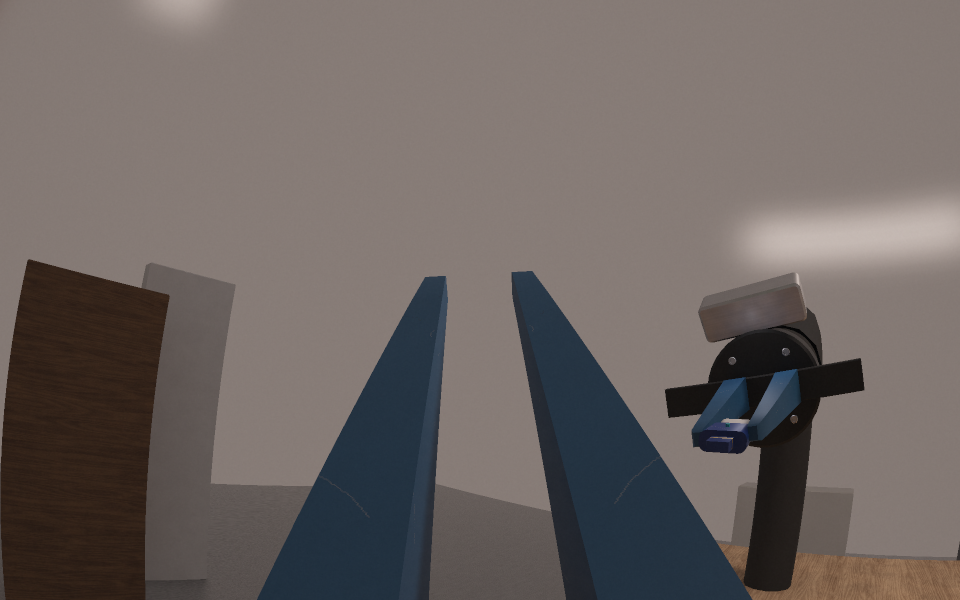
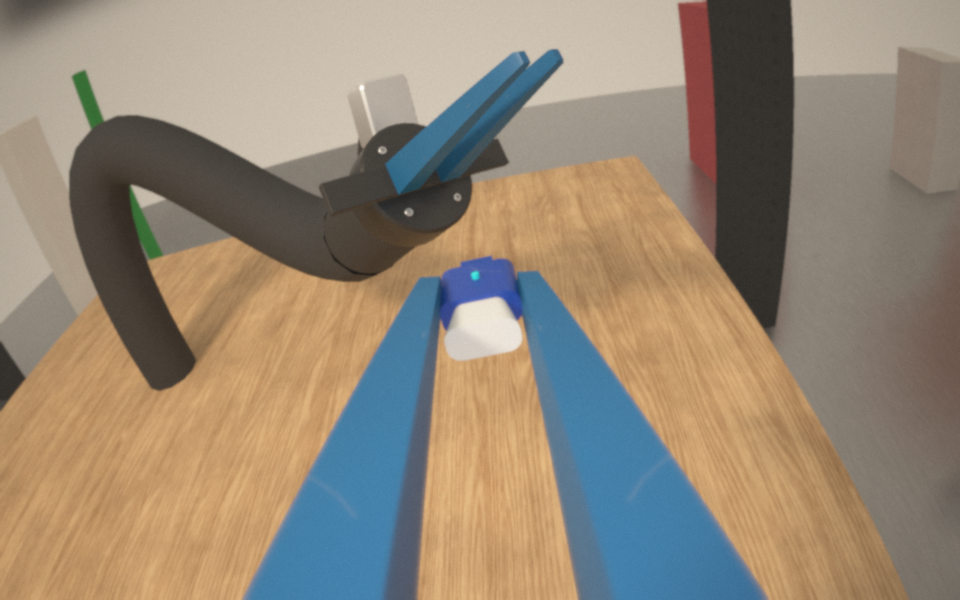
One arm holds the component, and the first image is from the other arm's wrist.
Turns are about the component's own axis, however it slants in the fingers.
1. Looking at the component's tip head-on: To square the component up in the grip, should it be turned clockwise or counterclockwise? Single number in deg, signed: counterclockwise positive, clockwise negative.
9
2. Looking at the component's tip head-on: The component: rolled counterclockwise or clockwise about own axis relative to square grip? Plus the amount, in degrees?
Clockwise, 9°
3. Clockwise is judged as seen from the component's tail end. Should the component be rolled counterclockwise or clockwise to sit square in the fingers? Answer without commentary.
Clockwise
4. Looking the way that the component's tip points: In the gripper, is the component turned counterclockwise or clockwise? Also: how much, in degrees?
Counterclockwise, 9°
